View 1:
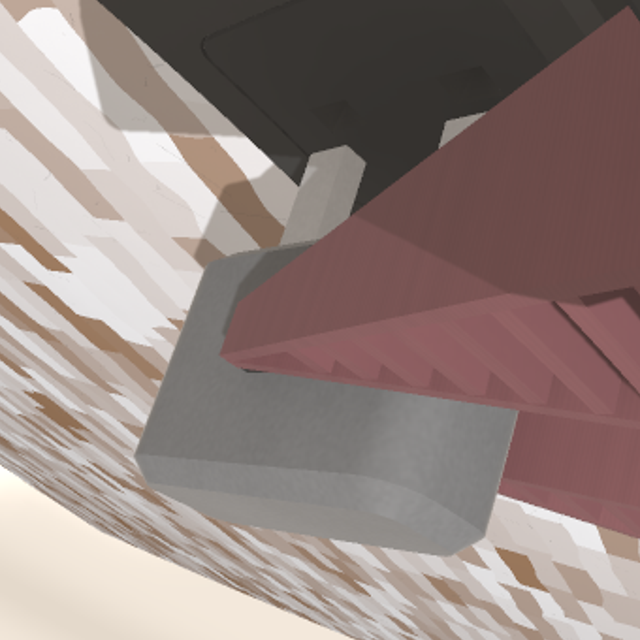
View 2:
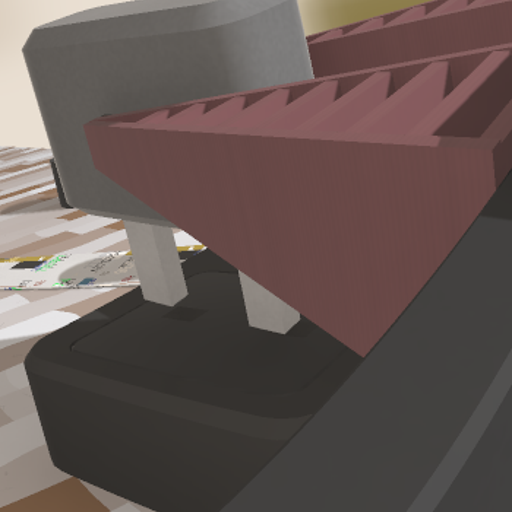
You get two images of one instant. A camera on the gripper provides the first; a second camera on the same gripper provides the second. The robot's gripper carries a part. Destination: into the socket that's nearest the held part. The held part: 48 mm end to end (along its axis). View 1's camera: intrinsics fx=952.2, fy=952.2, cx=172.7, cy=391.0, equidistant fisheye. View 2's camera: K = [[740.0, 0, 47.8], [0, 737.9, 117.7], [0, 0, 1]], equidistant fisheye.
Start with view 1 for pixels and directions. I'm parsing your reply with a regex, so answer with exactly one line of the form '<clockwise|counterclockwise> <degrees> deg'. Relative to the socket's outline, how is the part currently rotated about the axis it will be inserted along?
clockwise 2 deg
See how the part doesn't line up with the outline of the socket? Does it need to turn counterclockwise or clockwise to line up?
counterclockwise
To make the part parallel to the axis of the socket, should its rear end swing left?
yes
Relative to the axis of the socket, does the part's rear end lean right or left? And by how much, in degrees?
right, 8°
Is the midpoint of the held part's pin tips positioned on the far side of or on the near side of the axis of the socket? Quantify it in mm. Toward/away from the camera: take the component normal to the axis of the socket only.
far side, 2.2 mm
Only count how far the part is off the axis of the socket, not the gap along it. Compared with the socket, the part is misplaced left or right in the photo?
Right
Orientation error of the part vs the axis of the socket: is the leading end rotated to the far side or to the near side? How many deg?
0°
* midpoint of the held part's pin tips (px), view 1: (404,139)
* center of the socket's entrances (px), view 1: (399,101)
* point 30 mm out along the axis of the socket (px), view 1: (296,305)
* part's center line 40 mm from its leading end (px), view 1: (308,448)
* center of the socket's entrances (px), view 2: (235,321)
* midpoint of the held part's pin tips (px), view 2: (217,311)
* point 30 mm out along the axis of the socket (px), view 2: (198,136)
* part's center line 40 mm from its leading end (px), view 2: (156,60)
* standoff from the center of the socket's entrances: 3.1 mm
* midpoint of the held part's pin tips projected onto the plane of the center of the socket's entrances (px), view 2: (221,330)
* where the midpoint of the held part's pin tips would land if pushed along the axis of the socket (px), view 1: (414,120)
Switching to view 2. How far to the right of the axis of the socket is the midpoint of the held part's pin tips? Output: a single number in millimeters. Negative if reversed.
-2.5
